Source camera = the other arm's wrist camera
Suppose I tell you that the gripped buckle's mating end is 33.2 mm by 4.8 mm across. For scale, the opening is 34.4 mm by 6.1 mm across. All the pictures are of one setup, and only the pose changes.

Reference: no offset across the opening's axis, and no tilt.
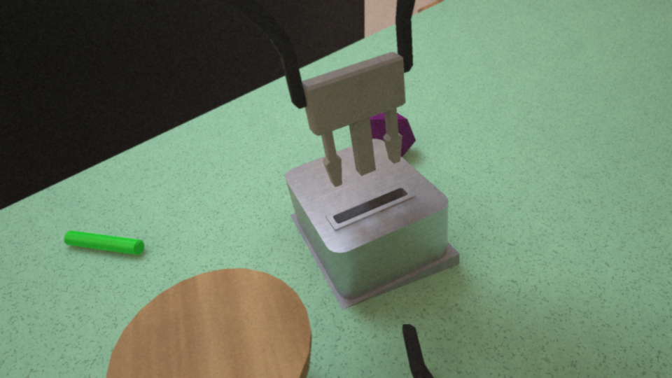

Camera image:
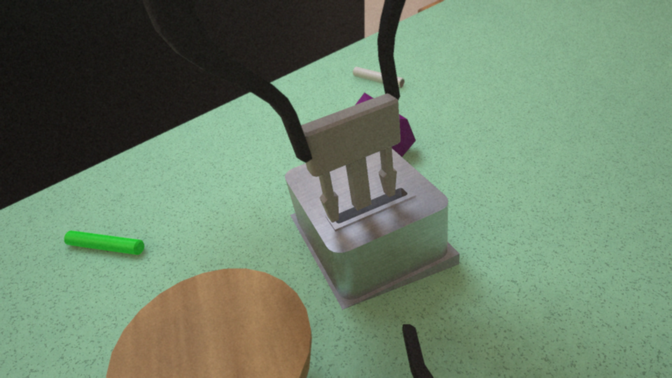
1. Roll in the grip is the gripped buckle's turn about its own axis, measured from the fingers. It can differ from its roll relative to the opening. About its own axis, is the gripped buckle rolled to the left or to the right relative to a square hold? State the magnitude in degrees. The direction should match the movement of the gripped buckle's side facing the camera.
11.7° left
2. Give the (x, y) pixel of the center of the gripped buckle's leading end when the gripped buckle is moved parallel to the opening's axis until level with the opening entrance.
x=363, y=215

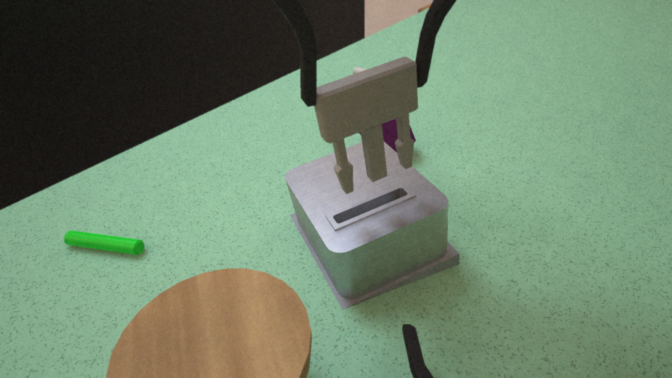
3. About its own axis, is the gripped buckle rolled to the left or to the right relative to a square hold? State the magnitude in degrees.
0.4° left
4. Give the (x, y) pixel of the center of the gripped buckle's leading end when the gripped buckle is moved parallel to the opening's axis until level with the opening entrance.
x=381, y=209

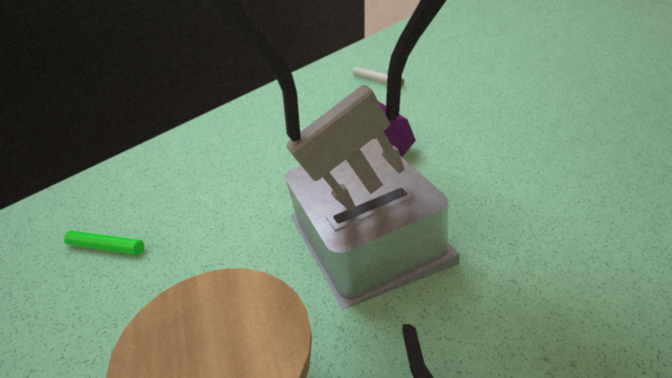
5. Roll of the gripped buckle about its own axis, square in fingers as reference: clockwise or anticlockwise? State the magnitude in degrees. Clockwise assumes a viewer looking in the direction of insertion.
0.6° anticlockwise
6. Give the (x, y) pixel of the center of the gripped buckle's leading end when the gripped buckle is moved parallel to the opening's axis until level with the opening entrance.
x=376, y=197
